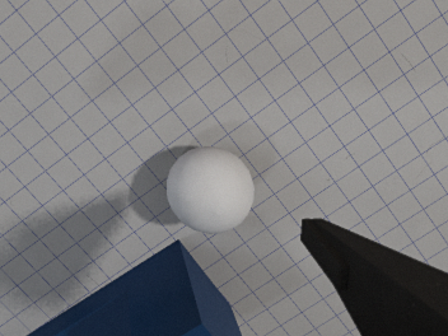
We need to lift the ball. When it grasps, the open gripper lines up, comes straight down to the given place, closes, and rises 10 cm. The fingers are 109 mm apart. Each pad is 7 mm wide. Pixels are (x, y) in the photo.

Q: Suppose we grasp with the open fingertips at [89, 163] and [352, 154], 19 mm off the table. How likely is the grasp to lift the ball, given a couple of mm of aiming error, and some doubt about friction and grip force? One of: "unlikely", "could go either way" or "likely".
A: could go either way
